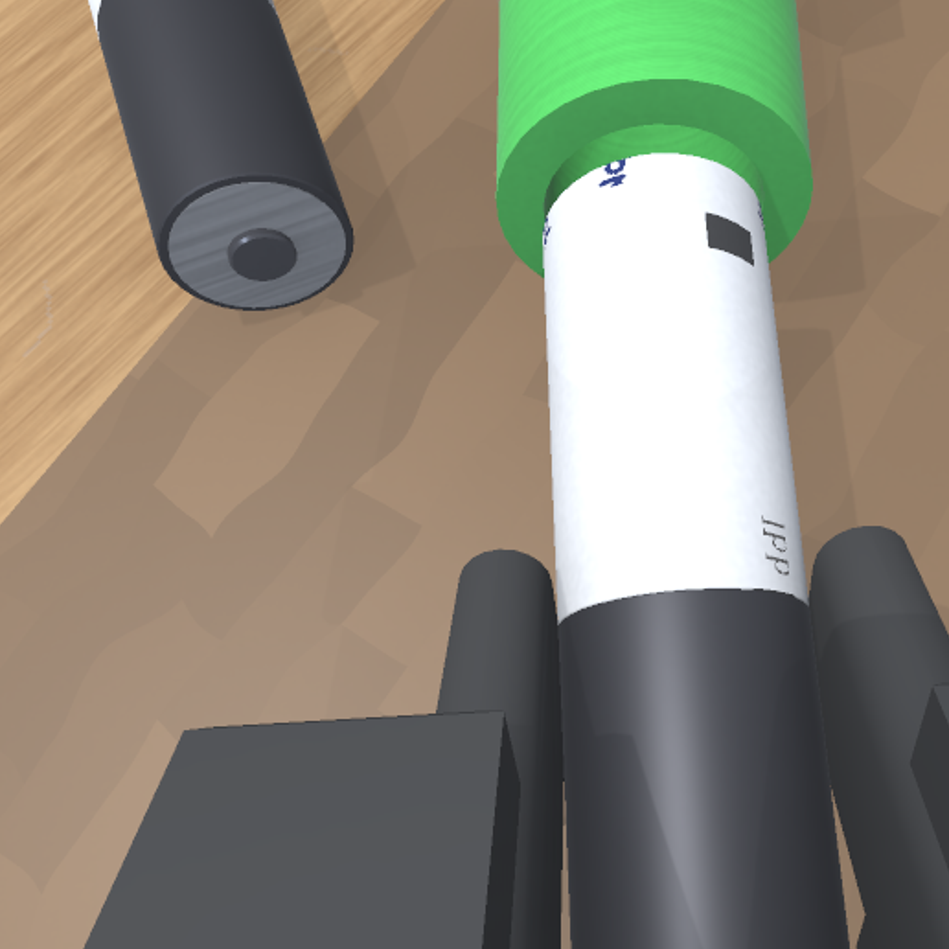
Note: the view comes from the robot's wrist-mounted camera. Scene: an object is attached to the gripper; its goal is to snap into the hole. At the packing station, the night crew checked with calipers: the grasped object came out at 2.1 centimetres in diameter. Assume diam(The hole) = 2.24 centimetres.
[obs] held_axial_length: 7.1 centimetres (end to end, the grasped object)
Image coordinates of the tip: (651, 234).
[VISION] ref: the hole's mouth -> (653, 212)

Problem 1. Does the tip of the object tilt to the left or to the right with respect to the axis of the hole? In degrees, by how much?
left, 2 degrees

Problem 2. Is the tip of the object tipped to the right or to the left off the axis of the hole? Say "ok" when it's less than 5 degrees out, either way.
ok

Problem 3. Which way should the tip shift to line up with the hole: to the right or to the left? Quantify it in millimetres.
right, 0.2 mm

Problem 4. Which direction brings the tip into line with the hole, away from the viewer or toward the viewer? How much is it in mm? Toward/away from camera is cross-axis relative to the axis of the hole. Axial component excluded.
away, 3.8 mm

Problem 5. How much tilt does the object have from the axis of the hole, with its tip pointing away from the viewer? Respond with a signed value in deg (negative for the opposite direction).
0
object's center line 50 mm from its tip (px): (693, 763)
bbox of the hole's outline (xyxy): [543, 124, 764, 280]
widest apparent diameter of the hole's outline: 221 px
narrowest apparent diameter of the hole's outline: 154 px
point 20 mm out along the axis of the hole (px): (659, 389)
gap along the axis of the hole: 5.6 mm
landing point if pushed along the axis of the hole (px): (650, 185)
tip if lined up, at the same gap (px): (654, 260)
